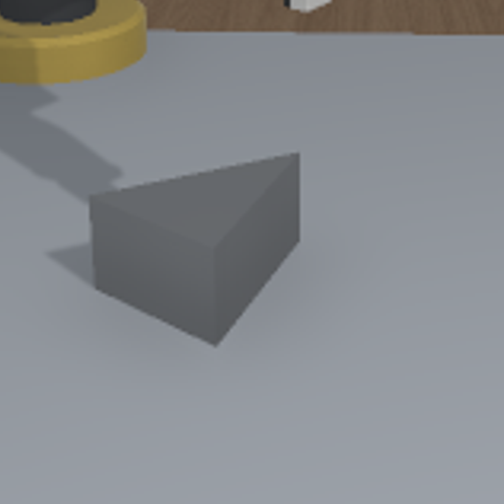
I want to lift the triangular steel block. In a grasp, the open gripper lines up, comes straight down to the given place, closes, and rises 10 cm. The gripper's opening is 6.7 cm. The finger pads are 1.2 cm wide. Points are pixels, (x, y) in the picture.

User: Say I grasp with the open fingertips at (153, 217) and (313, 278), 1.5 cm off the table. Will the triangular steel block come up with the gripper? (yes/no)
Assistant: yes
